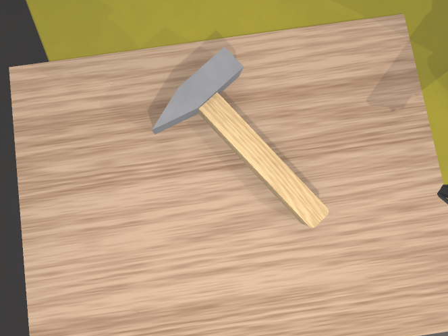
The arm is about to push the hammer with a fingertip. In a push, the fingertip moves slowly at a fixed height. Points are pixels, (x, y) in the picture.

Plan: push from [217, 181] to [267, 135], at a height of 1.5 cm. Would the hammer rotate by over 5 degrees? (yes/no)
yes
